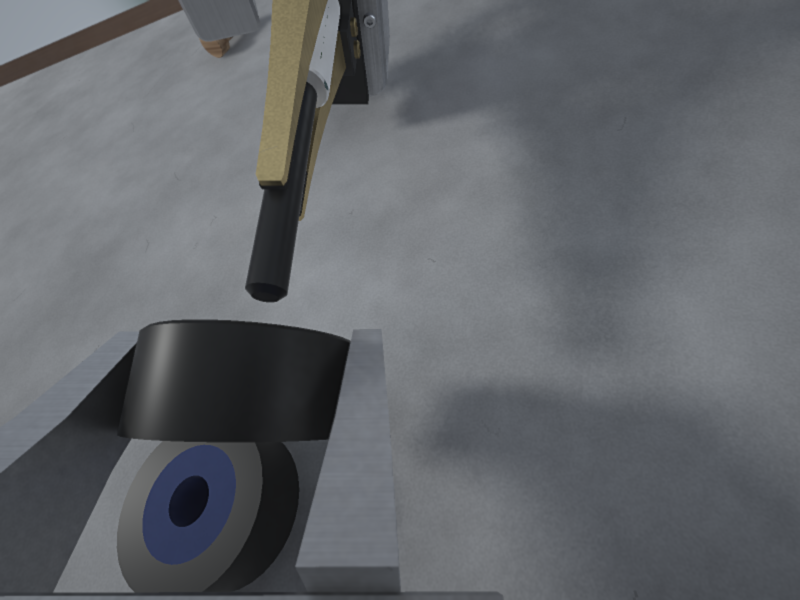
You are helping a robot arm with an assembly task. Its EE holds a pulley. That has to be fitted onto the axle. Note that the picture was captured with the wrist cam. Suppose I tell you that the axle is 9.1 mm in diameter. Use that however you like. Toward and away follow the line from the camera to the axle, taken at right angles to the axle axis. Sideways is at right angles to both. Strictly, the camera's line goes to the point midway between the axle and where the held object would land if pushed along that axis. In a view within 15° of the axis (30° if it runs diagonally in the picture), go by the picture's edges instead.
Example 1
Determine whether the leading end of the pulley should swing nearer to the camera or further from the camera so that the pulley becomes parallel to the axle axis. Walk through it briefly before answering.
If it were straight, the pulley would be seen about 75° from end-on
It's seen about 81° from end-on
Its rear end leans 81 - 75 = 6° further from the camera, so its leading end points nearer to the camera
Answer: further
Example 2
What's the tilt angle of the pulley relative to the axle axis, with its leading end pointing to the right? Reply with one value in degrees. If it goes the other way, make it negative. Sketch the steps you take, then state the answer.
Leading end at [258, 340]
10 mm back along its center line: [252, 387]
If it were straight, that would be at [250, 387]
The difference has a component of 2.0 px to the right
At about 5.11 px/mm, that's 2.0 / 5.11 = 0.4 mm
Its rear end leans asin(0.4 / 10) = 2° that way, so its leading end points to the left
Answer: -2
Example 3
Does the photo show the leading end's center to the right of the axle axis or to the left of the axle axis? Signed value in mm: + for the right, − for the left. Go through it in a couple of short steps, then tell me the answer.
Leading end at [258, 340], axle at [265, 297]
Gap along the axis ≈ 9.7 mm
Pushed straight on, it lands at [265, 299]
Its miss has a component of 0.8 px to the right
Scale that way ≈ 4.73 px/mm
Offset = 0.8 / 4.73 = 0.2 mm
Answer: +0.2
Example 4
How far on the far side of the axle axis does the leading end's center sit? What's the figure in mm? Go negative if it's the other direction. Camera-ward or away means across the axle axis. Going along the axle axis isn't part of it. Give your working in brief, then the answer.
Leading end at [258, 340], axle at [265, 297]
Gap along the axis ≈ 9.7 mm
Pushed straight on, it lands at [265, 299]
Its miss has a component of 1.9 px further from the camera
Scale that way ≈ 1.56 px/mm
Offset = 1.9 / 1.56 = 1.2 mm
Answer: +1.2
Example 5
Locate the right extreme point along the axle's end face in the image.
[279, 299]
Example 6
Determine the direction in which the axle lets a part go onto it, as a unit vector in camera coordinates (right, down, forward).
[0.02, -0.93, 0.37]
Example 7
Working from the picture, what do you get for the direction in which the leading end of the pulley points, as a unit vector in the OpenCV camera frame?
[0.03, -0.96, 0.27]
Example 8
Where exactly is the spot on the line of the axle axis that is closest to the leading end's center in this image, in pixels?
[258, 339]
